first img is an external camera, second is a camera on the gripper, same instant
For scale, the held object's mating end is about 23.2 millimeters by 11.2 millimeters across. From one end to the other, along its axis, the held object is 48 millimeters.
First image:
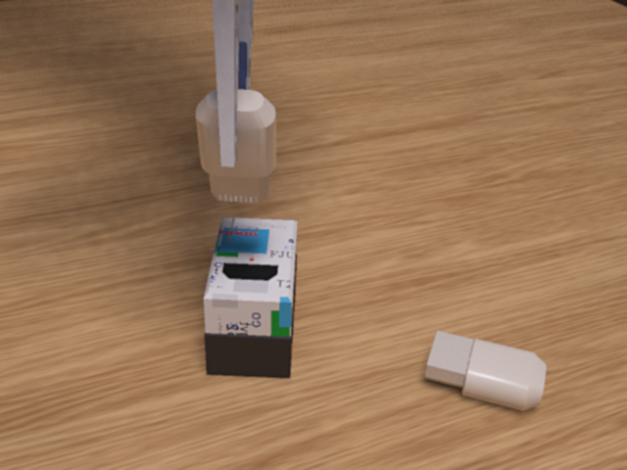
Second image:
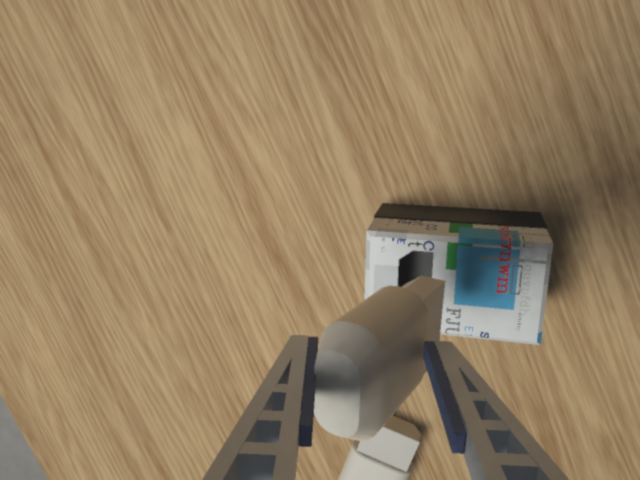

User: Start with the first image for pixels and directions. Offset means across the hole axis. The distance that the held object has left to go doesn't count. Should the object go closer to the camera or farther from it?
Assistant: Closer
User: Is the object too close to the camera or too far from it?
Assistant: Too far
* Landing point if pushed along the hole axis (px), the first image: [241, 264]
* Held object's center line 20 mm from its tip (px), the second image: [392, 342]
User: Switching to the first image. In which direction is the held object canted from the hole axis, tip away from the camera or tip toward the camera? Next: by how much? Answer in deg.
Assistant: 17° away
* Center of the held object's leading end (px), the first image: [240, 191]
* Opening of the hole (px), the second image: [414, 283]
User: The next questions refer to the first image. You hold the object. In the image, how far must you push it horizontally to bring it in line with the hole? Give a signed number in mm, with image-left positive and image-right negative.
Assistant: -3.6 mm
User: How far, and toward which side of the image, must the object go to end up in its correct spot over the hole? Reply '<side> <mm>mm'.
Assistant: right 3.6mm
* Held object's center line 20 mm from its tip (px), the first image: [238, 156]
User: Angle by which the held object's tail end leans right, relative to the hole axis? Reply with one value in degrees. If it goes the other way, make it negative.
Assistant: -2
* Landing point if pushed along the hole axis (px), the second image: [430, 273]
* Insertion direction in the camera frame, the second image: [0.24, -0.27, 0.93]
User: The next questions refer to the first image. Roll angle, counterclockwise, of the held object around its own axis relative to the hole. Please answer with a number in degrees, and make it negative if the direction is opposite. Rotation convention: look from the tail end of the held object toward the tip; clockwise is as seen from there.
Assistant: -1
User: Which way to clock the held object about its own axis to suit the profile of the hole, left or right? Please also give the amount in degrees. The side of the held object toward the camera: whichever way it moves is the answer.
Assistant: 1° right
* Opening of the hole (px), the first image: [250, 271]
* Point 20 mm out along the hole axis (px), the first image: [249, 232]
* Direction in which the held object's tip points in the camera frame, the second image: [0.52, -0.24, 0.82]
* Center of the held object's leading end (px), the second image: [422, 315]
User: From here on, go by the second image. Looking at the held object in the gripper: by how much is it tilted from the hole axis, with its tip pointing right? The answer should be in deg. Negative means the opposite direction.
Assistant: +17
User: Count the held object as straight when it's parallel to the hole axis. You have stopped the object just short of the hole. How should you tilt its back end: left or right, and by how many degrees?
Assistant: Right, 17°
